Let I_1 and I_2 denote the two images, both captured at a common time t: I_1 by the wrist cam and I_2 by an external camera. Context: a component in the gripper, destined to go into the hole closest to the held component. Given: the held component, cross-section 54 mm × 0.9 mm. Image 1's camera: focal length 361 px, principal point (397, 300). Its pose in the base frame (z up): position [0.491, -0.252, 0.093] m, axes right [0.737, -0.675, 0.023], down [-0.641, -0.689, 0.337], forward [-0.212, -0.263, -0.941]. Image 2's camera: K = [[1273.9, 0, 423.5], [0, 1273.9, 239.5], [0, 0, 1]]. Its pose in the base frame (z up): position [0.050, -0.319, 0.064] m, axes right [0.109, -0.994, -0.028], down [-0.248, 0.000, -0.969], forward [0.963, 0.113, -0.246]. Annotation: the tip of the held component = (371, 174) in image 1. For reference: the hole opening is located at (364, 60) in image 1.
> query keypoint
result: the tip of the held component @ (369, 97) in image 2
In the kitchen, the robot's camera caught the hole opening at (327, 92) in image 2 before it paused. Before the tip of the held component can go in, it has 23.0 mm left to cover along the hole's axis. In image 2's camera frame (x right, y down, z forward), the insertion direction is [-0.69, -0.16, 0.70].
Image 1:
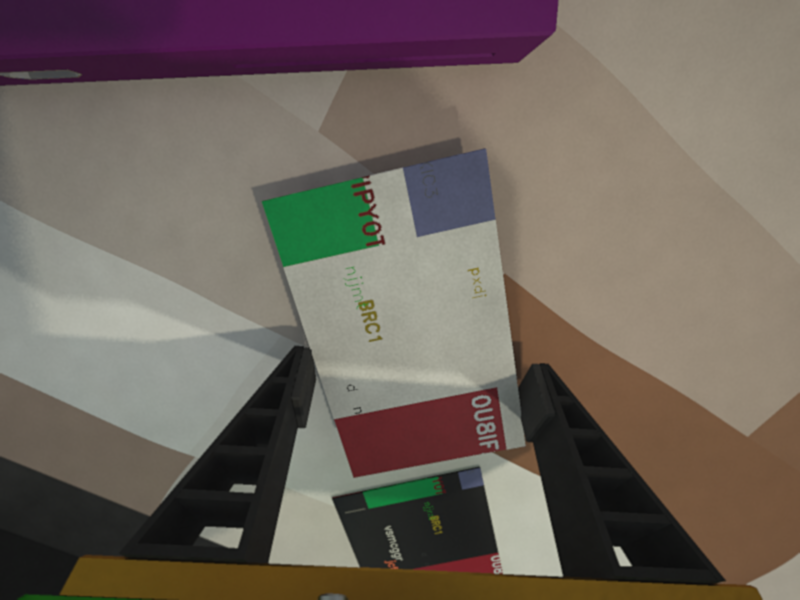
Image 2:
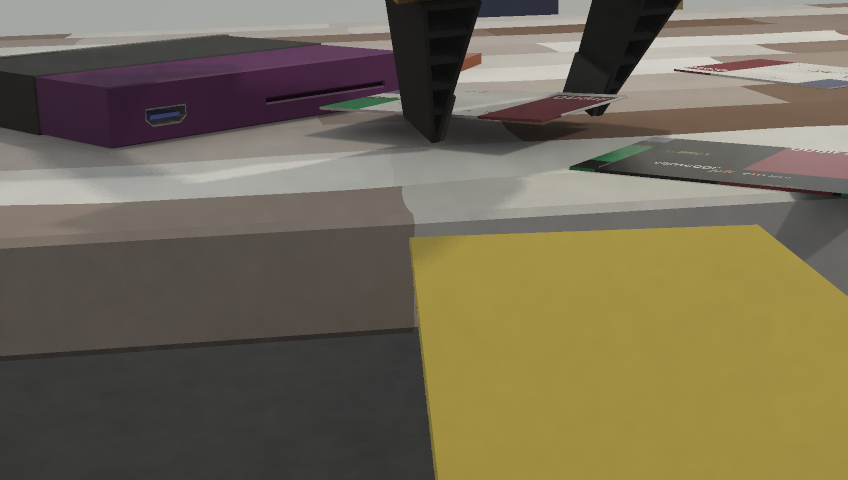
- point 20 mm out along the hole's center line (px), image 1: (370, 161)
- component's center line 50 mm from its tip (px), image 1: (414, 360)
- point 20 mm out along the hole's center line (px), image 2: (364, 96)
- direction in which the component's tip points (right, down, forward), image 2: [-0.81, -0.10, 0.58]
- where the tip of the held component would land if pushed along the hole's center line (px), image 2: (327, 92)
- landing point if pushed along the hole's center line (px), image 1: (364, 60)
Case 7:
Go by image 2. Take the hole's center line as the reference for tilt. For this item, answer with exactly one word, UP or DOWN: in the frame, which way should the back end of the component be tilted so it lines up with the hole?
DOWN
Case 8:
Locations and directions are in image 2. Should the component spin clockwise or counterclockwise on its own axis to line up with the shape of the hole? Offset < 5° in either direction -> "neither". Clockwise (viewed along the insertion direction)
neither
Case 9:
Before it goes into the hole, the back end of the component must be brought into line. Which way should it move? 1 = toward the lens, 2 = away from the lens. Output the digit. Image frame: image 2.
1
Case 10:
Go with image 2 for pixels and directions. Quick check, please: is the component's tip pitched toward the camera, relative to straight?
Yes
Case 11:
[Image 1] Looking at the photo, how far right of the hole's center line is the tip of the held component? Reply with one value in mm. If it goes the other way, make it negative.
0.0
